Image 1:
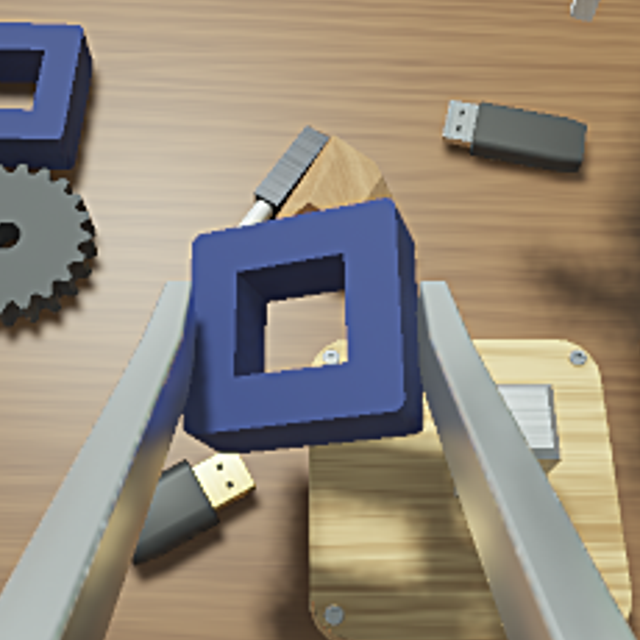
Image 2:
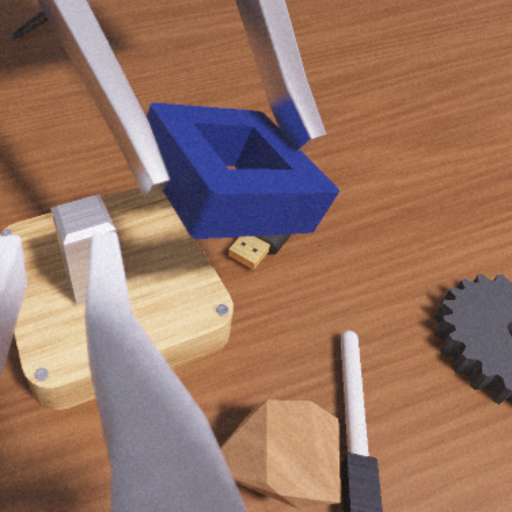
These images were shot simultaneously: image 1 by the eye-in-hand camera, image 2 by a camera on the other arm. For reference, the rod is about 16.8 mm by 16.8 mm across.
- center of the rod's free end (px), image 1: [518, 418]
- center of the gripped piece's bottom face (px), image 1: [316, 344]
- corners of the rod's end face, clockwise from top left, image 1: [484, 388], [546, 388], [553, 448], [489, 448]
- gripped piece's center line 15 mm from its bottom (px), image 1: [290, 315]
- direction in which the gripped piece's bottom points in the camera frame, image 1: [0.35, 0.37, 0.86]
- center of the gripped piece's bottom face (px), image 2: [222, 187]
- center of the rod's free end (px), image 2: [81, 214]
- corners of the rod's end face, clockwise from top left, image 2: [56, 206], [95, 195], [107, 222], [66, 234]
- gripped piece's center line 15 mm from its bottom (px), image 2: [241, 147]
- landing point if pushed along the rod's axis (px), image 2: [220, 205]
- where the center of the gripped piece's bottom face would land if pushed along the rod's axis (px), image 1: [316, 358]

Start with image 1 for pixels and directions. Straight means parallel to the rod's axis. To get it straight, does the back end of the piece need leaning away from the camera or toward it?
Away from the camera

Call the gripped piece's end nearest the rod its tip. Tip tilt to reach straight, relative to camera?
7.6° toward the camera.

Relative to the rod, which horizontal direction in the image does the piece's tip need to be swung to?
Left

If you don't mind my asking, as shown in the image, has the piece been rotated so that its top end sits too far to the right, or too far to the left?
Its top end sits 18.9° too far to the left.
